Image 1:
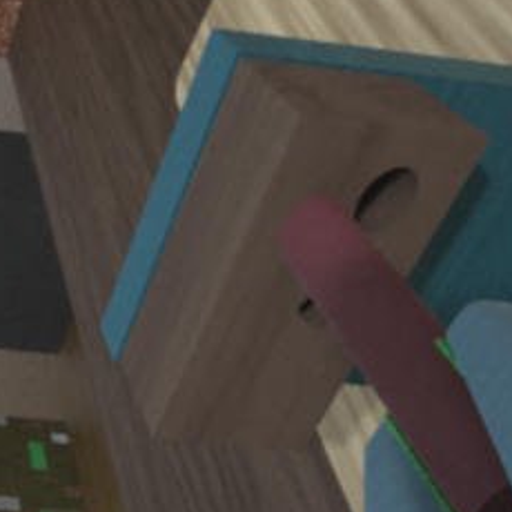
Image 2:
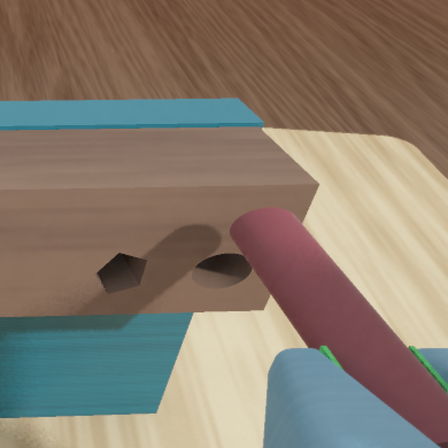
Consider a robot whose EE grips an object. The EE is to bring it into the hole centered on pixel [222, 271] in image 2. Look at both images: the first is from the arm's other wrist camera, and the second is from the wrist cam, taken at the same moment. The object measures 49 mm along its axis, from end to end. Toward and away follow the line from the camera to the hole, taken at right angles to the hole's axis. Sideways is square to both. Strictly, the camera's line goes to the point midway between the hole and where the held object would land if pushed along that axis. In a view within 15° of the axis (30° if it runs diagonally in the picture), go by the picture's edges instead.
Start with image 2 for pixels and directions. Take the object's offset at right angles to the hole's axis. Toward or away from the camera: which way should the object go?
Away from the camera
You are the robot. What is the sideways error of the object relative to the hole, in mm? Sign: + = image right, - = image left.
+9.6 mm
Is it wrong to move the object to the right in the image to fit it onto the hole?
Yes
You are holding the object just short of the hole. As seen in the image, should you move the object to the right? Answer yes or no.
No
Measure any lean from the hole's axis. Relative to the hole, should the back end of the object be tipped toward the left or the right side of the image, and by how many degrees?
Toward the right side, 2 degrees
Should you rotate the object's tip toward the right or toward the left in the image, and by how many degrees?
Toward the left, 2°
